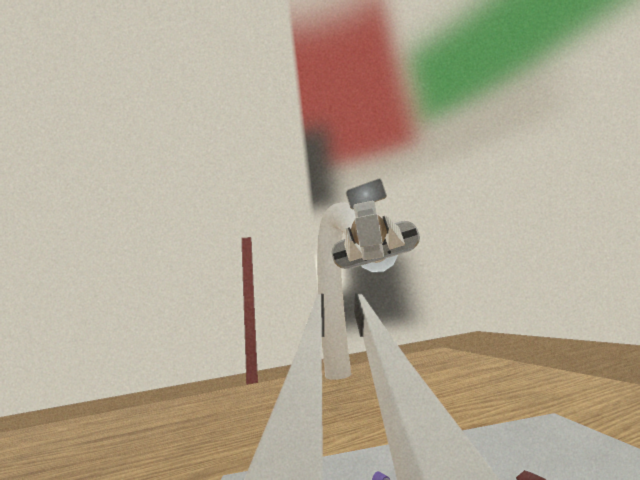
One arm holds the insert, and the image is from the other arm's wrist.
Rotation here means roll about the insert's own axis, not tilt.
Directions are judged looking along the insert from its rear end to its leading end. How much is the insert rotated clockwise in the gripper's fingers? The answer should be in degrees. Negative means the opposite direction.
-8
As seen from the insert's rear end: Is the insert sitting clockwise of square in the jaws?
no
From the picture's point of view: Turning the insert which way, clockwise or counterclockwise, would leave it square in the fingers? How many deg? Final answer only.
8° counterclockwise
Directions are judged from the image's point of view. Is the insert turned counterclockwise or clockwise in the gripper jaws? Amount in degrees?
8° clockwise
